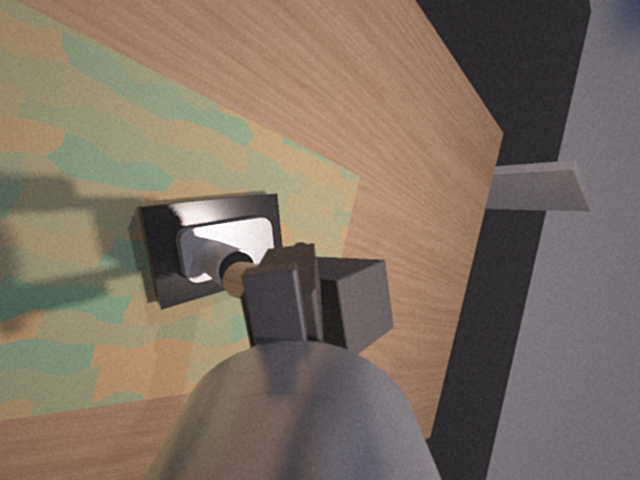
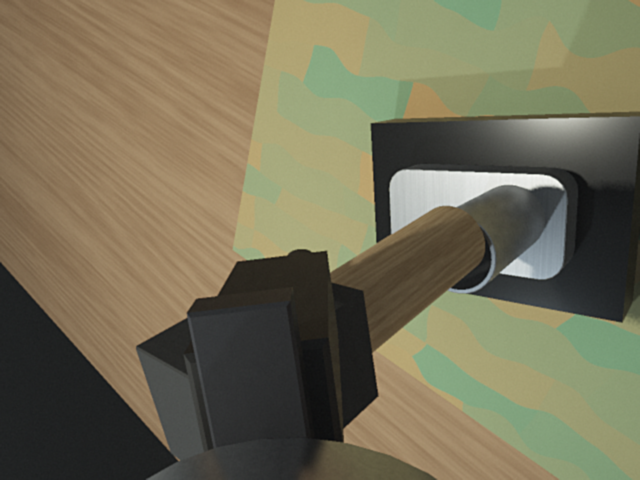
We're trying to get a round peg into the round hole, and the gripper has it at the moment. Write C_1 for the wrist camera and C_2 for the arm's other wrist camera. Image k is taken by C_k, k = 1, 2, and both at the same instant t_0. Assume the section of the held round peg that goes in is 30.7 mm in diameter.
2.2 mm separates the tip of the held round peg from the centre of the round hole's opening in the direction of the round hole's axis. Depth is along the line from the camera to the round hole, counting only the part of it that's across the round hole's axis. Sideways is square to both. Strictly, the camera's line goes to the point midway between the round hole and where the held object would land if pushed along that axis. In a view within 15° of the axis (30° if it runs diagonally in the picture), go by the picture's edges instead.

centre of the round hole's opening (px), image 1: (237, 269)
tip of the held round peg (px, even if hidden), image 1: (239, 279)
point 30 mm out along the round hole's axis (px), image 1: (252, 277)
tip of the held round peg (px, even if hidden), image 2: (453, 237)
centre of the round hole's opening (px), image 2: (454, 254)
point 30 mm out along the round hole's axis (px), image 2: (422, 276)
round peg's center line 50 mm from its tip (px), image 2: (384, 287)
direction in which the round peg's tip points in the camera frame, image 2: [0.67, -0.37, 0.64]
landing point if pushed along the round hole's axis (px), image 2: (455, 236)
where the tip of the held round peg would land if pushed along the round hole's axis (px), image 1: (238, 279)

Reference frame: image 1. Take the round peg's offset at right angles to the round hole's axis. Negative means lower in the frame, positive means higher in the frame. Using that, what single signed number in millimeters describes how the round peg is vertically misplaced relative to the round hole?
-6 mm

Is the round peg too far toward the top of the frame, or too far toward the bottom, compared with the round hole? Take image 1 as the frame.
Too far toward the bottom

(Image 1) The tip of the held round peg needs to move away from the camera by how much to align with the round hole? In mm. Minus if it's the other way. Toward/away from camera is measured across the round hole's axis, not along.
-5

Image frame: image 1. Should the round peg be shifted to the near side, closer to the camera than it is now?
Yes

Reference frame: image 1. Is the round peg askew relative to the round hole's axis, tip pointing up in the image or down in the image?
down
